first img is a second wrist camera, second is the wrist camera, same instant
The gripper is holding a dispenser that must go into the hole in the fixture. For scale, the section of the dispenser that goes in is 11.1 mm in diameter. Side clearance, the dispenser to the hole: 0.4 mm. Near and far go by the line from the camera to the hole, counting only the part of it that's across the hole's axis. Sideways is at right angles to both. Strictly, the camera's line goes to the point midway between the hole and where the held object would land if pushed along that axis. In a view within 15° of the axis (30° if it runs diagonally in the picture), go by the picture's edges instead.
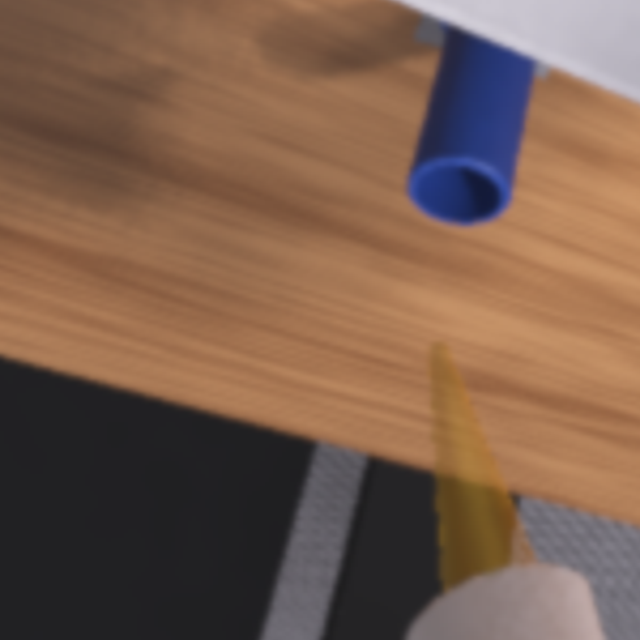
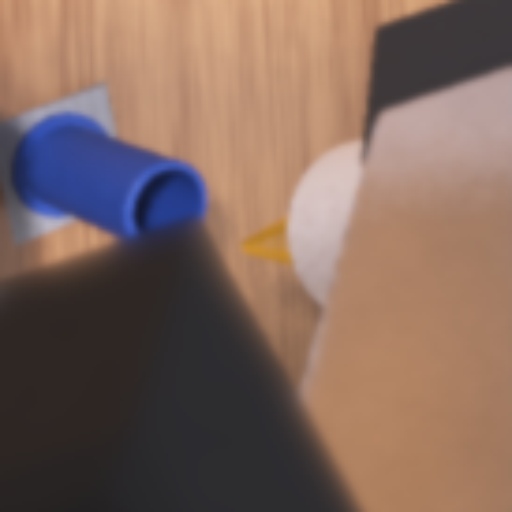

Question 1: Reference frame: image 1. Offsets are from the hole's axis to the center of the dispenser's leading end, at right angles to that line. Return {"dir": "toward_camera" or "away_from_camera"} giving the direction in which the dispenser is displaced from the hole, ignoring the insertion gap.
{"dir": "toward_camera"}
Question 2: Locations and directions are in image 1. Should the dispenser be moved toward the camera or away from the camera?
away from the camera
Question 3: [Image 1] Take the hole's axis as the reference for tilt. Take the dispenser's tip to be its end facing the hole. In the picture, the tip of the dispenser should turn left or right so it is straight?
right
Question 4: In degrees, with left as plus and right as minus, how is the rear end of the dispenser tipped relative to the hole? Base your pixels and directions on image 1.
-19.8°
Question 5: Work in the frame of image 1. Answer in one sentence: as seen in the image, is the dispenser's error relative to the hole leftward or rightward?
Its error is rightward.
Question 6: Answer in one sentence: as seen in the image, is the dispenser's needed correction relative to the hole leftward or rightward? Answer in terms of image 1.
Its needed correction is leftward.
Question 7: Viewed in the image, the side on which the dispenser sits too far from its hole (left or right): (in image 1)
Right
